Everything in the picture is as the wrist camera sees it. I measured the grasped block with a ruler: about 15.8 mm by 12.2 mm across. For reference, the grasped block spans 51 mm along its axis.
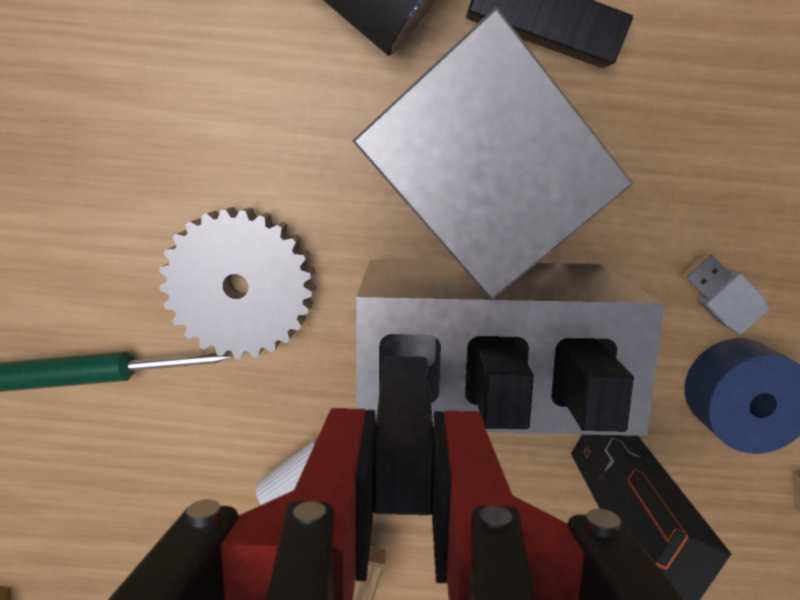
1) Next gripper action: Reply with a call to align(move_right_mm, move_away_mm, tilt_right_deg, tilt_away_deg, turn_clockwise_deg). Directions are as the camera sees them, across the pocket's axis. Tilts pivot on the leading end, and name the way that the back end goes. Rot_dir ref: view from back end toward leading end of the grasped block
align(1.3, -1.4, 0, 0, 0)
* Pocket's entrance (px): [409, 369]
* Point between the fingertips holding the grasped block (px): [403, 455]
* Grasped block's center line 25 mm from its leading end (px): [404, 422]
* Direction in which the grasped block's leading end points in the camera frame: [0.01, -0.25, 0.97]
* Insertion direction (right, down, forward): [0.02, -0.25, 0.97]
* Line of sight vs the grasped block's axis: 22°
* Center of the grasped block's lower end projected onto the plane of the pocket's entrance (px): [404, 374]
